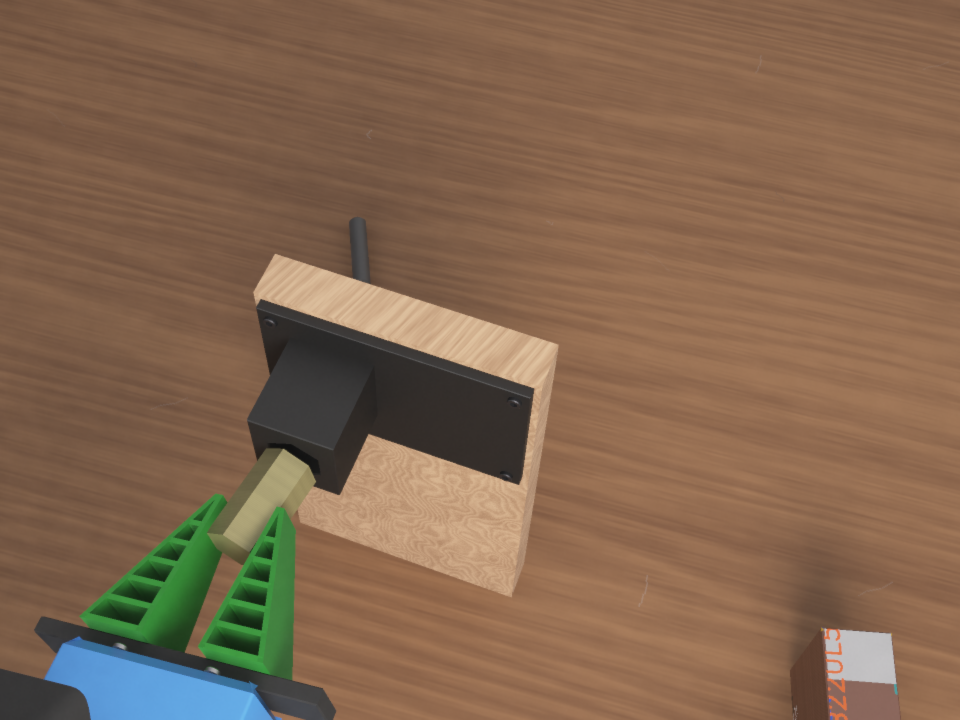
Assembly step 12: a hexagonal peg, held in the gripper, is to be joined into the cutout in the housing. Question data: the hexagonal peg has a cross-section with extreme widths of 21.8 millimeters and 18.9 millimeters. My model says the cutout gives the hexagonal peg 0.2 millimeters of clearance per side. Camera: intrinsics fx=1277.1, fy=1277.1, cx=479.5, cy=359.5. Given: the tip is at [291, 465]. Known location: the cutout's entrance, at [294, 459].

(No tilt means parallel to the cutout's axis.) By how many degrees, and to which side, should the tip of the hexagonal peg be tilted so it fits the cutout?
8° to the left
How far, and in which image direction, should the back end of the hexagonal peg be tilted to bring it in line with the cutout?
8° to the right
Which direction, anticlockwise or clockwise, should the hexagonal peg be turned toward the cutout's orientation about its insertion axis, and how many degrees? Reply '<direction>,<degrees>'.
clockwise,11
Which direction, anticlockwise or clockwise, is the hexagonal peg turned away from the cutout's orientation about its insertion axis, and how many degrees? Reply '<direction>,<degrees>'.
anticlockwise,11
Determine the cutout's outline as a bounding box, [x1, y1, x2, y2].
[268, 443, 319, 474]
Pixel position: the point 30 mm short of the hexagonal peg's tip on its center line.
[245, 531]
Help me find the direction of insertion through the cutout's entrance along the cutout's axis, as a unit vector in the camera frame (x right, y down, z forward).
[0.34, -0.79, 0.51]
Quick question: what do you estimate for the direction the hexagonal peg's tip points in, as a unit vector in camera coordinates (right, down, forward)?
[0.47, -0.74, 0.48]
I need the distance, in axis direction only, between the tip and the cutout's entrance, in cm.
0.26 cm
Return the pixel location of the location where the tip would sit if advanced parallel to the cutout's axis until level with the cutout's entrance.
[294, 459]
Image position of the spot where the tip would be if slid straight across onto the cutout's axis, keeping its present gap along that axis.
[291, 465]
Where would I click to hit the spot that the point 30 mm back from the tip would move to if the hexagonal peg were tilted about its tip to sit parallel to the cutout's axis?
[255, 535]
